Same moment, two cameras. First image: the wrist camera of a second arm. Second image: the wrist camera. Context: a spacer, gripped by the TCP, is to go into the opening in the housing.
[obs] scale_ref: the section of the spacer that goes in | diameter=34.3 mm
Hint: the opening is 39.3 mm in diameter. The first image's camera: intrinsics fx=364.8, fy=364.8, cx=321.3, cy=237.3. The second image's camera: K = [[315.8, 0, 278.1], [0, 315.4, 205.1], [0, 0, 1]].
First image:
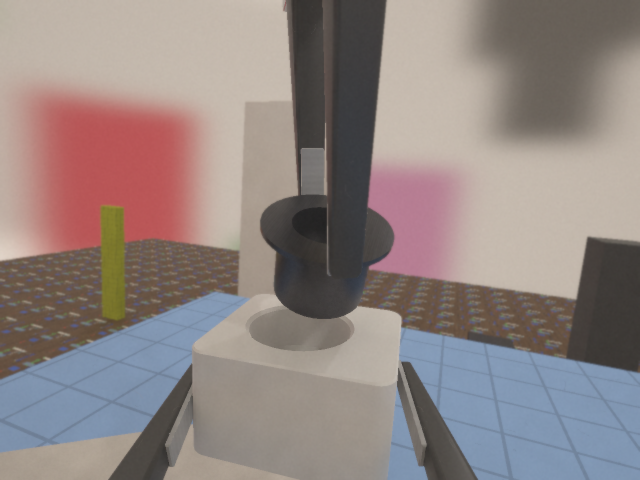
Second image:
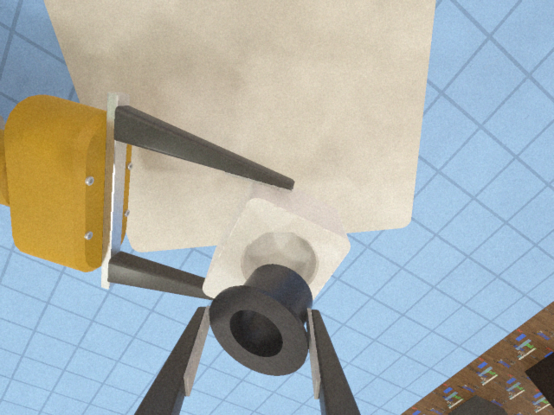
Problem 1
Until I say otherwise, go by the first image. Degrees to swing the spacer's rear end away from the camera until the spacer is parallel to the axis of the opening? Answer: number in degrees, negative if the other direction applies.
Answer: 21
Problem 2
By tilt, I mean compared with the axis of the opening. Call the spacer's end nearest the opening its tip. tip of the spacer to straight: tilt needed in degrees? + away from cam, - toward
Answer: -21°
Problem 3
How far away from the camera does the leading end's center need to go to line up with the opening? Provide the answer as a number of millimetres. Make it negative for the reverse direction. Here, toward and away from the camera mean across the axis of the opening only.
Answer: -1.5
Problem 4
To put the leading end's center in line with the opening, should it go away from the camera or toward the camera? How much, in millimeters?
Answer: toward, 1.5 mm
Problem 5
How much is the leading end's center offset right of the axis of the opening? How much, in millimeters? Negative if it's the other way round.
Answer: 6.2
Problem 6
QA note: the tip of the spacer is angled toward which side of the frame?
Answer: Left
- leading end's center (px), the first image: [318, 287]
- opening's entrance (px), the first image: [300, 324]
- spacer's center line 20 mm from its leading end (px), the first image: [324, 243]
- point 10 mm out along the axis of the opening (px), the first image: [301, 300]
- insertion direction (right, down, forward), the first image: [-0.05, 0.98, 0.19]
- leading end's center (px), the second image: [279, 293]
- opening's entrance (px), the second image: [279, 265]
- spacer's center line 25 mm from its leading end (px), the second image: [258, 328]
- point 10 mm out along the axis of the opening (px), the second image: [279, 276]
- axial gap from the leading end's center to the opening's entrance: 15.1 mm
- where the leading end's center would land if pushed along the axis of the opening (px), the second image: [279, 274]
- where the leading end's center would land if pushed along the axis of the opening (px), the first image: [316, 323]
